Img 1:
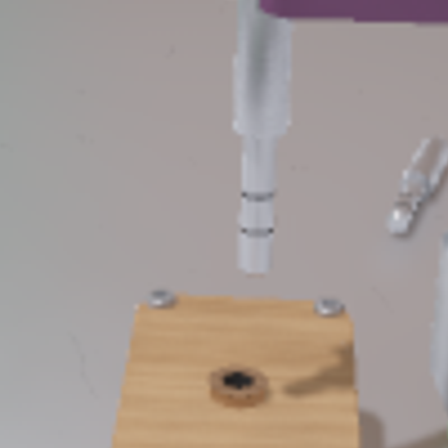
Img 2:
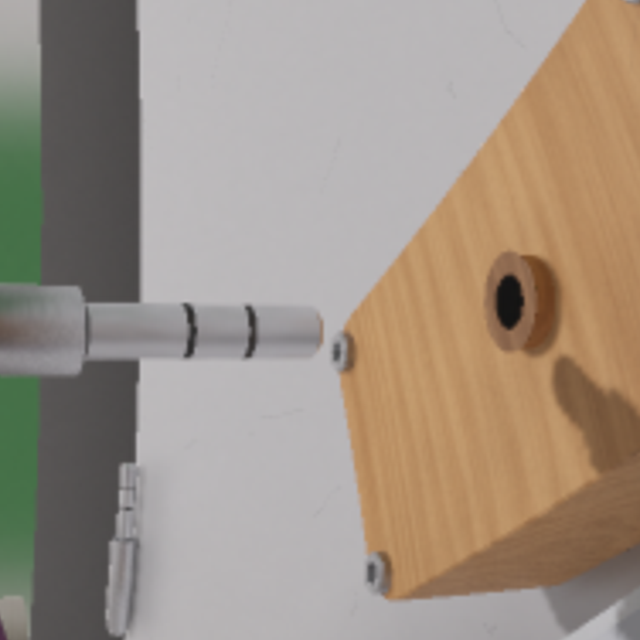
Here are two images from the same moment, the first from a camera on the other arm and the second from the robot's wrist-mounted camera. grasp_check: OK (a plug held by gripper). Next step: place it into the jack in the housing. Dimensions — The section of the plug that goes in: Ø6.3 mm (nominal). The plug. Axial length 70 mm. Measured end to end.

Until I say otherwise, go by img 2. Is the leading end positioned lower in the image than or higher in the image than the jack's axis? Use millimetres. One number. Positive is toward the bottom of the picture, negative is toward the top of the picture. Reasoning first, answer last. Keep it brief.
Leading end at (316, 331), jack at (509, 301)
Gap along the axis ≈ 26.8 mm
Pushed straight in, it lands at (501, 330)
Its miss has a component of 28.8 px toward the bottom of the picture
Scale that way ≈ 8.05 px/mm
Offset = 28.8 / 8.05 = 3.6 mm
Answer: 3.6
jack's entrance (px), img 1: (237, 380)
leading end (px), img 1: (254, 271)
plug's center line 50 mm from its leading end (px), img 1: (264, 28)
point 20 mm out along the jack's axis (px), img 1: (241, 294)
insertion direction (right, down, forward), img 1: [-0.03, 0.88, 0.48]
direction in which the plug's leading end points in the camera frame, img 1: [-0.03, 0.88, 0.47]
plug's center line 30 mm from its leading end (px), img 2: (76, 330)
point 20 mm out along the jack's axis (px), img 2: (373, 301)
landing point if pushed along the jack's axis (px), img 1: (248, 389)
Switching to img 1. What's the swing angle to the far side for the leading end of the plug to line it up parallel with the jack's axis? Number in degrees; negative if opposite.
0
